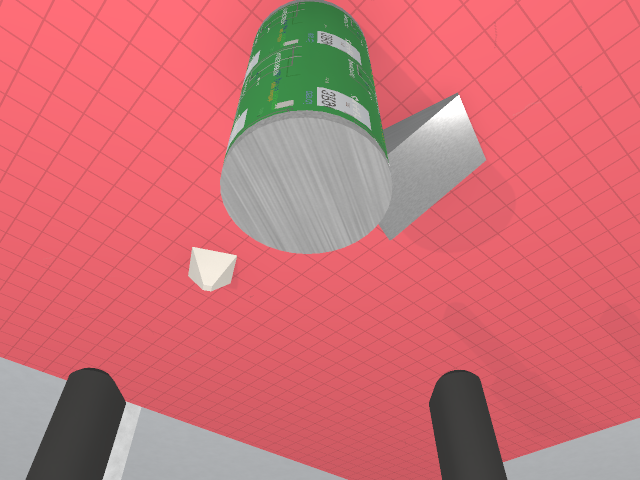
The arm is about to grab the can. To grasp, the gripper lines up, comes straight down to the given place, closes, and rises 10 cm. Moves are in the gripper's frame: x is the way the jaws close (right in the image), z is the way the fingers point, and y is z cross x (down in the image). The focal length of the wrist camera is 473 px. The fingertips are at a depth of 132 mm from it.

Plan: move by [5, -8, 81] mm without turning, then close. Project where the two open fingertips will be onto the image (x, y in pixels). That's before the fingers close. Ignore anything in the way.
[191, 184] and [411, 186]

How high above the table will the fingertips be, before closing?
118 mm

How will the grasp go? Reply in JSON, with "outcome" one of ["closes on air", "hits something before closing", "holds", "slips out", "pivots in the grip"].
{"outcome": "holds"}
